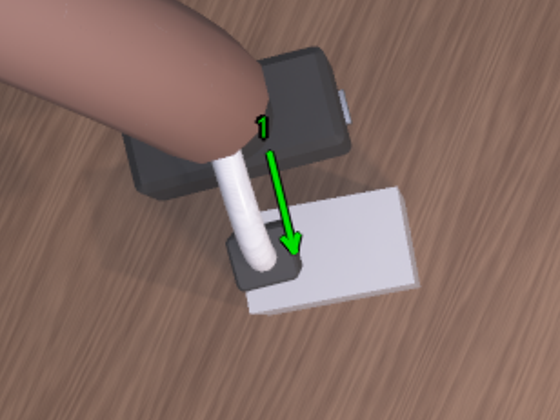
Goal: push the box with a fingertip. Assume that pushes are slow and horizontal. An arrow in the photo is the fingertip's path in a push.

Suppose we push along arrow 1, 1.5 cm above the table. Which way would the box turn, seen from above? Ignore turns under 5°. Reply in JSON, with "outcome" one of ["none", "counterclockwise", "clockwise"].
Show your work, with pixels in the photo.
The push goes from (269, 153) to (294, 250).
In the photo, it goes mostly down.
The center of mass is at (331, 253). Projected to the push's height, it's at (335, 256).
The push's line passes left of the center of mass.
Pushing down, left of the center of mass, turns it counterclockwise.
Answer: {"outcome": "counterclockwise"}
